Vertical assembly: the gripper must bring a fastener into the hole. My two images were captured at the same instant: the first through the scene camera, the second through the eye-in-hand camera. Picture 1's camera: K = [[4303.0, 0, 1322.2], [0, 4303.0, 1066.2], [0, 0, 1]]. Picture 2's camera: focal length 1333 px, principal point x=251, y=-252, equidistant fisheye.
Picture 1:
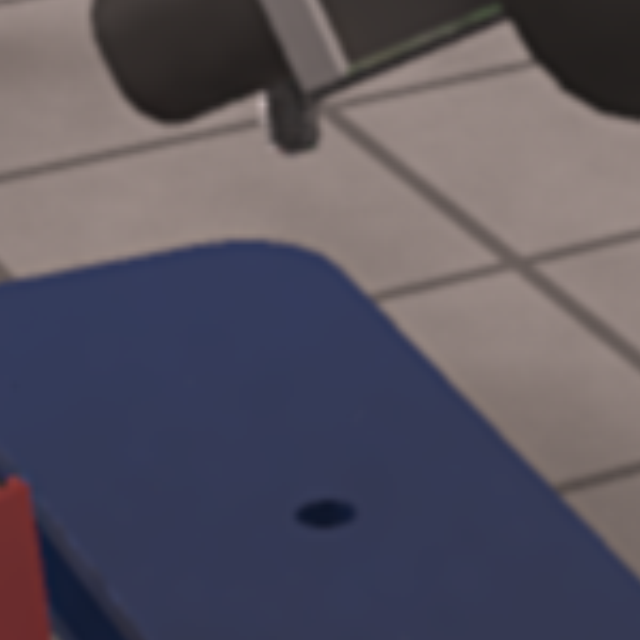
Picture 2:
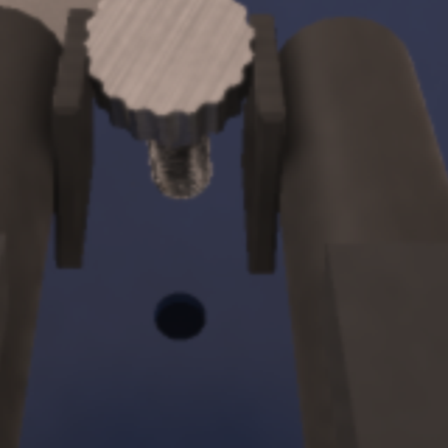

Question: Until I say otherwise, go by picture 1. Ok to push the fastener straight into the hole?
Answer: Not yet. Move the fastener 0.6 mm to the left. Then slide it straight in.
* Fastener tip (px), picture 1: x=294, y=143
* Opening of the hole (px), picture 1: x=325, y=514
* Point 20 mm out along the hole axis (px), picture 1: x=309, y=349
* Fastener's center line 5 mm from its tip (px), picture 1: x=288, y=99
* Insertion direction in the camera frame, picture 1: [-0.04, 0.81, 0.58]
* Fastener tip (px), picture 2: x=181, y=174
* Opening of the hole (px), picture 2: x=180, y=316
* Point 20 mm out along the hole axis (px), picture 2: x=179, y=258
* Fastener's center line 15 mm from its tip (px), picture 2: x=174, y=103
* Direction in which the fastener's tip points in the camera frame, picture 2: [0.00, 0.69, 0.72]
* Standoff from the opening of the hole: 43.6 mm
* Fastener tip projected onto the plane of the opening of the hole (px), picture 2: x=182, y=319
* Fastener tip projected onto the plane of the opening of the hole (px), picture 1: x=331, y=514
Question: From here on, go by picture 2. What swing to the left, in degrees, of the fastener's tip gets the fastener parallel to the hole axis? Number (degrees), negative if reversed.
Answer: +2
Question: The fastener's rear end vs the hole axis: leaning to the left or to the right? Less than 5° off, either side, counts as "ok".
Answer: ok
